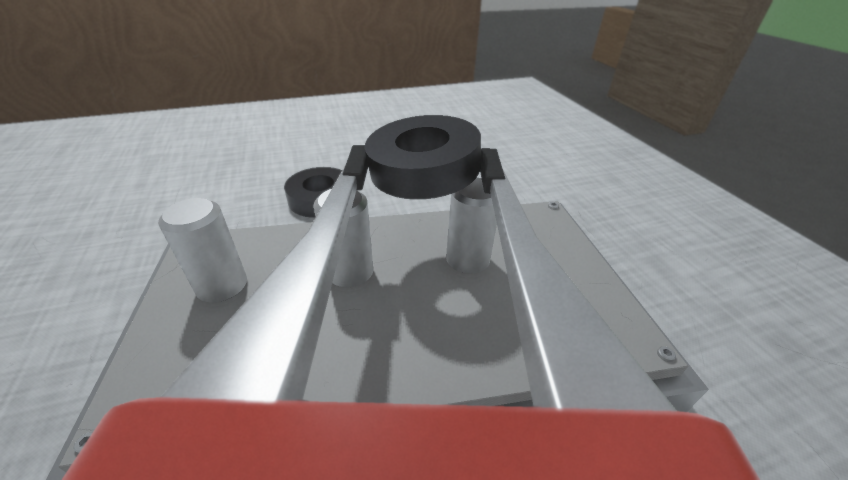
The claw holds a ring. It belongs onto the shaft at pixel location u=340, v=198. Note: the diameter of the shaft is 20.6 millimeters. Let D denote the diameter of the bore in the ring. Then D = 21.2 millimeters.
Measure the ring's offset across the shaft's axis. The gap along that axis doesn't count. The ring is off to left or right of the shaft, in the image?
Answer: Right

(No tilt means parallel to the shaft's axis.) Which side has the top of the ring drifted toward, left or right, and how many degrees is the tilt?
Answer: Left, 6°

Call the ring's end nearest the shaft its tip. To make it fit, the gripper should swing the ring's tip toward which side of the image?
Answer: Left

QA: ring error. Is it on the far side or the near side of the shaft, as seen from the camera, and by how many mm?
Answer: Far side, 12 mm
